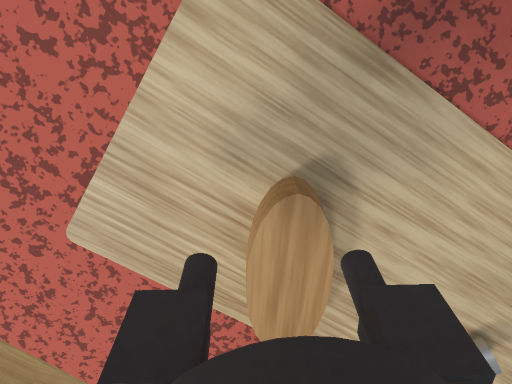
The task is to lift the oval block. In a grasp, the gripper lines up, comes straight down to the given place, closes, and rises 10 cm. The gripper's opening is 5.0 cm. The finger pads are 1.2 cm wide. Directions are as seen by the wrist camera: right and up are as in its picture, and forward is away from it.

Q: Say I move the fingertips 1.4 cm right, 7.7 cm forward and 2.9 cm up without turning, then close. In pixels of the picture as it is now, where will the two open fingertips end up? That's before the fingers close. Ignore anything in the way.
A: [253, 192] and [334, 191]

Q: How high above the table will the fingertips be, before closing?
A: 2.2 cm

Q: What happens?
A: A finger catches its edge, and pushes it aside.

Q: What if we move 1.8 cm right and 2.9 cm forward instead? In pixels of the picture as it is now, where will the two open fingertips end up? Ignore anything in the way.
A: [261, 252] and [364, 250]

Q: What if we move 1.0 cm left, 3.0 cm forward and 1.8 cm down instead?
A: [204, 288] and [306, 286]

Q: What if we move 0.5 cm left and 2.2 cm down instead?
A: [204, 318] and [326, 315]

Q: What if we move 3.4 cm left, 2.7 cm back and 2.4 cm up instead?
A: [107, 209] and [256, 206]
